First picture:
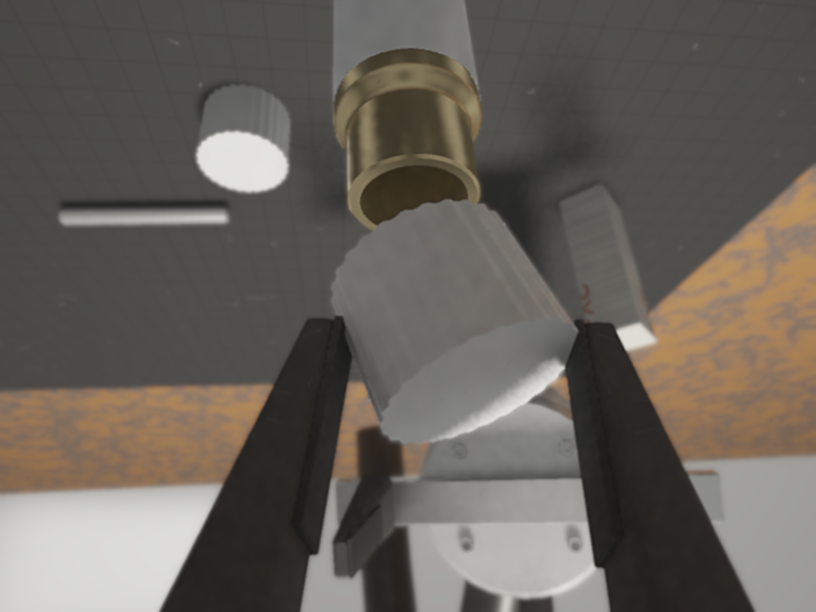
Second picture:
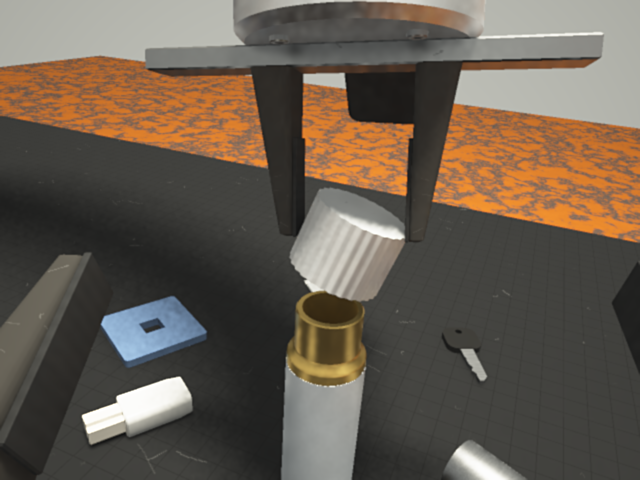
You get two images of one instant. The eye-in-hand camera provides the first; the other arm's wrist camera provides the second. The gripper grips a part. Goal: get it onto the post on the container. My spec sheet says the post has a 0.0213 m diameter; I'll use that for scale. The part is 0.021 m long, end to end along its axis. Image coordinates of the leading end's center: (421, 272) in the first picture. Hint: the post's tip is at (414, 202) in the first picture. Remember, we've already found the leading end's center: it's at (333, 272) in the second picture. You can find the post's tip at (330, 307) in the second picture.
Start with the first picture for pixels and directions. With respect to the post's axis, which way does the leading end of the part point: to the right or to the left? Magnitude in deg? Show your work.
Leading end at (421, 272)
20 mm back along its center line: (480, 383)
If it were straight, that would be at (432, 401)
The difference has a component of 48.8 px to the right
At about 7.54 px/mm, that's 48.8 / 7.54 = 6.5 mm
Its tail end leans asin(6.5 / 20) = 19° that way, so its leading end points to the left
Final answer: 19° left

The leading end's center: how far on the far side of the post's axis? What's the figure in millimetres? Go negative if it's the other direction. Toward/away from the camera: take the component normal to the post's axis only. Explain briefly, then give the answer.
The first picture: leading end at (421, 272), post at (414, 202)
The second picture: leading end at (333, 272), post at (330, 307)
Let g be the gap along the axis, d the offset away from the first picture's camera, and s the offset to the right in the first picture
s ≈ 0.3 mm
In the first picture it looks 10.5 mm out along the axis: 0.79 g + 0.61 d = 10.5
In the second picture it looks 10.5 mm out along the axis: 0.84 g - 0.54 d - 0.09 s = 10.5
Solving: g = 12.9 mm, d = 0.5 mm
Final answer: 0.5

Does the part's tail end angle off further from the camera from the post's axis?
No
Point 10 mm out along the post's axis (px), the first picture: (418, 254)
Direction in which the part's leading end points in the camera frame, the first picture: [-0.38, -0.75, 0.54]
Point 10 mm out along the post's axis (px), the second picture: (332, 279)
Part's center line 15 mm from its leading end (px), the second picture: (355, 229)
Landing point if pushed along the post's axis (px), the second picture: (330, 308)
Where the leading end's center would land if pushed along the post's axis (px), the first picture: (416, 203)

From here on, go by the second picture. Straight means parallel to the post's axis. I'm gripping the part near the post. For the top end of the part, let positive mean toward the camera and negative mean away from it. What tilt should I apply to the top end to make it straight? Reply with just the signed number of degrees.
4

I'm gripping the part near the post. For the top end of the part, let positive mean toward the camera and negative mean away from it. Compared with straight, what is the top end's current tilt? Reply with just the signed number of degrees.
-4
